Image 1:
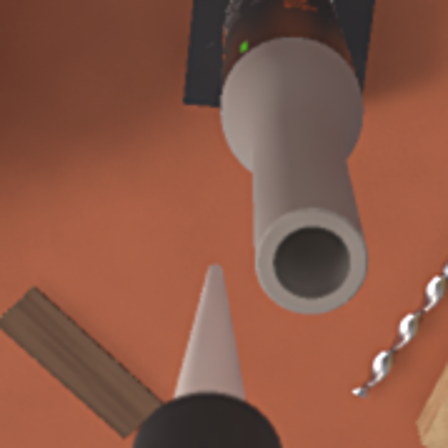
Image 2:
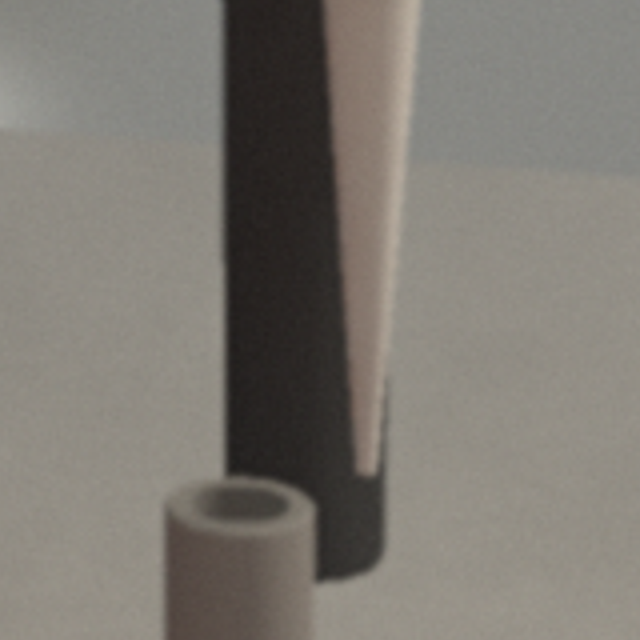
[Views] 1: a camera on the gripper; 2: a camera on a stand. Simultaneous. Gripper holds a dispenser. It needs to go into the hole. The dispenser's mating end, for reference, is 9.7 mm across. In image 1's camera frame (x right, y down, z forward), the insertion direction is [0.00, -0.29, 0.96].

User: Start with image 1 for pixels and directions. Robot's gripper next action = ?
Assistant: Shift the dispenser 13 mm to the right and 1 mm further from the camera. Then slide it straight in.
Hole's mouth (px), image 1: (311, 262)
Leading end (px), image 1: (215, 271)
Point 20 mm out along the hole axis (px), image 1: (319, 319)
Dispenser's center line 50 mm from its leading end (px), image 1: (208, 446)
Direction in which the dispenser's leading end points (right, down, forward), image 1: [0.00, -0.29, 0.96]
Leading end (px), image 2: (366, 471)
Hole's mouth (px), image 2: (238, 503)
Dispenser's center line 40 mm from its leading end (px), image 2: (370, 81)
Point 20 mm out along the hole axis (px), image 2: (238, 317)
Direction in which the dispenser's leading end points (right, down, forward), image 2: [0.02, 0.99, 0.16]
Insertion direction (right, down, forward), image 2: [0.02, 0.99, 0.16]
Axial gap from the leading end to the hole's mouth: 5 mm
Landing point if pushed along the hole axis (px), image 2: (365, 518)
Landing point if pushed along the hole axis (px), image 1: (215, 258)
